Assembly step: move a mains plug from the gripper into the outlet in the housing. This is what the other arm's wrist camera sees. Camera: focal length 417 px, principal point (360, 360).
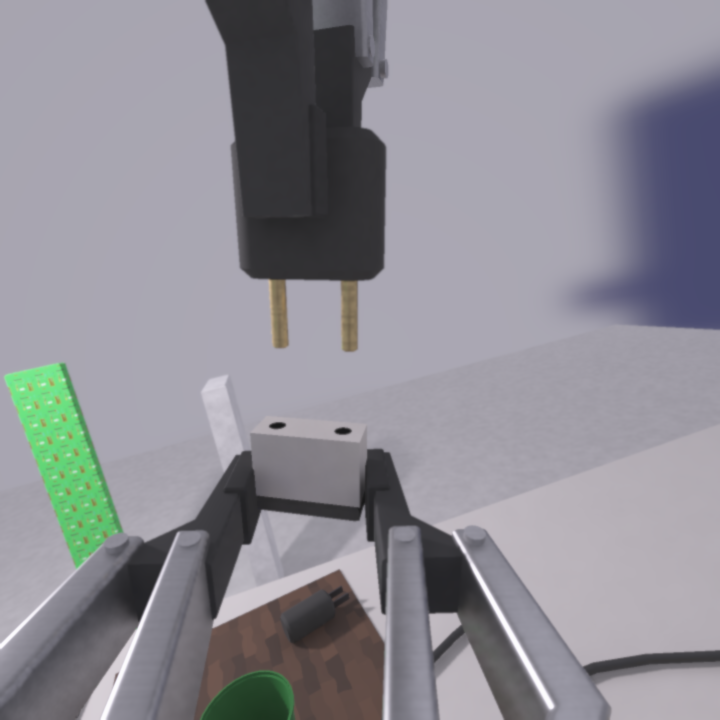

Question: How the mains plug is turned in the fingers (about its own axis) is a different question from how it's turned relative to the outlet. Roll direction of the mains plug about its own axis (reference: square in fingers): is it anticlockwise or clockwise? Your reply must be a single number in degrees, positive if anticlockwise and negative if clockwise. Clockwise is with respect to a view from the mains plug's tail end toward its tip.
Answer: 6
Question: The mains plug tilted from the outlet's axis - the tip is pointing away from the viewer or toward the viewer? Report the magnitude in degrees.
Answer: 0 degrees
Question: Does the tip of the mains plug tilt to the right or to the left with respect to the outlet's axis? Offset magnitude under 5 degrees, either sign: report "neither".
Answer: neither
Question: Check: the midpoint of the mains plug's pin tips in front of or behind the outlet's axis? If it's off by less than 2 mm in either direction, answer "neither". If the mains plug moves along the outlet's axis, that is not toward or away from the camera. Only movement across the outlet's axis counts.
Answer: neither
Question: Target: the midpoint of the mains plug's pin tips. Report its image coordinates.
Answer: (314, 348)
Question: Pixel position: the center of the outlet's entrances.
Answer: (309, 428)
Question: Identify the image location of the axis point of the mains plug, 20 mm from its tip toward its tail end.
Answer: (312, 272)
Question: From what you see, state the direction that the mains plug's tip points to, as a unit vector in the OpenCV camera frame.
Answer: [0.00, 0.96, 0.28]
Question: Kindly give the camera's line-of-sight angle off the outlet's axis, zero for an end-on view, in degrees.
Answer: 65
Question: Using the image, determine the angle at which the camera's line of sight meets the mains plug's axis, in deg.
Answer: 76
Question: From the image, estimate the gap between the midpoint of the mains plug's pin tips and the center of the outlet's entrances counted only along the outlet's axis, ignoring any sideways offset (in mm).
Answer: 22.7
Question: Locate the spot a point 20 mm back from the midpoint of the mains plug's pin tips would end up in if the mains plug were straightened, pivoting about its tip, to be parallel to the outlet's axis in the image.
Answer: (312, 272)
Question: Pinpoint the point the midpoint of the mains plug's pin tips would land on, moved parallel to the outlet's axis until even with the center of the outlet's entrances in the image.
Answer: (317, 426)
